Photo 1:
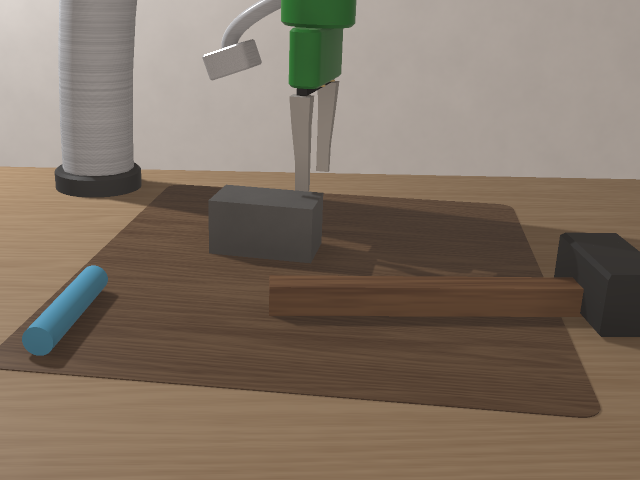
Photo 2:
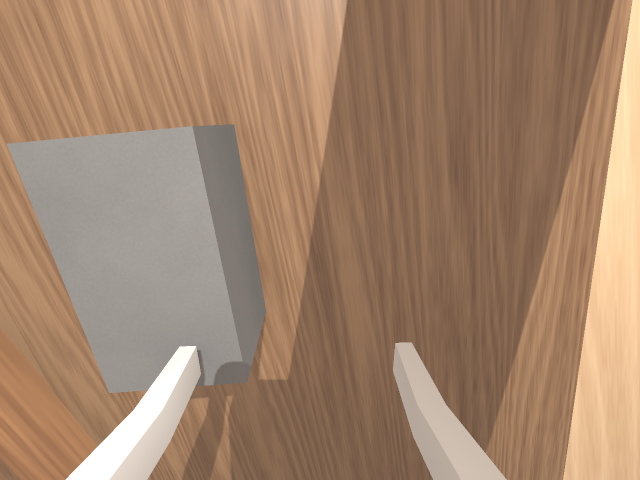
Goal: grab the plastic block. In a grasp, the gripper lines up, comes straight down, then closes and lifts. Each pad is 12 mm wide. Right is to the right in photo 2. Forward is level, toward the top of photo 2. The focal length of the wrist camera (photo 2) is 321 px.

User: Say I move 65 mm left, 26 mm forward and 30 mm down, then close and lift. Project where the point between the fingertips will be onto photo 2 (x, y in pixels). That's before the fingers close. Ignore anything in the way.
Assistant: (133, 252)

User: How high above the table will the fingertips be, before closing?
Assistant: 22 mm

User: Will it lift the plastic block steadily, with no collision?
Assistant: No.
